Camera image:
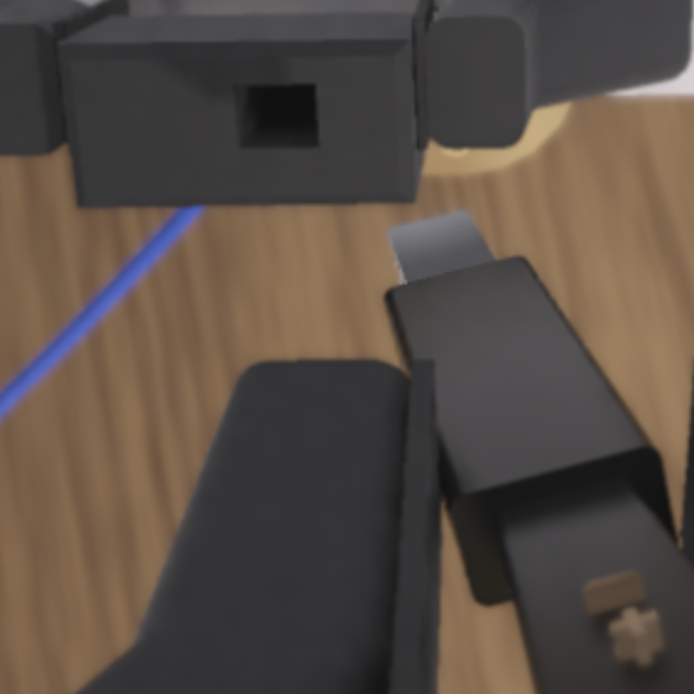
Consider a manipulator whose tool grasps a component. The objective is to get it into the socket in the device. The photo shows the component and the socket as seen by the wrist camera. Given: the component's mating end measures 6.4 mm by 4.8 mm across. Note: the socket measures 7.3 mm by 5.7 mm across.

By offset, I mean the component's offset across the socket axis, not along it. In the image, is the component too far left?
No

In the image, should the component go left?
Yes

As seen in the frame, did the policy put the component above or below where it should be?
Below

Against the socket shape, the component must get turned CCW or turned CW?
CW

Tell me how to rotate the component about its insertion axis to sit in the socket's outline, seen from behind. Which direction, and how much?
Clockwise, 11.2 degrees

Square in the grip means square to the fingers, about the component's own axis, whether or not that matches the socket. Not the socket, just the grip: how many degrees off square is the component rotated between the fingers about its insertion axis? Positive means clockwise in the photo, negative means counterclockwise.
-11.2°

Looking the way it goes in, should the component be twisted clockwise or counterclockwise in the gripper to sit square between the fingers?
It should be twisted clockwise in the gripper.

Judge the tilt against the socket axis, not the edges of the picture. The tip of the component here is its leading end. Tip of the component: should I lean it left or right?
Right.

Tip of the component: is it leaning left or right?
Left.

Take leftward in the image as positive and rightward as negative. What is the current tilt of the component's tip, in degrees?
9.3°
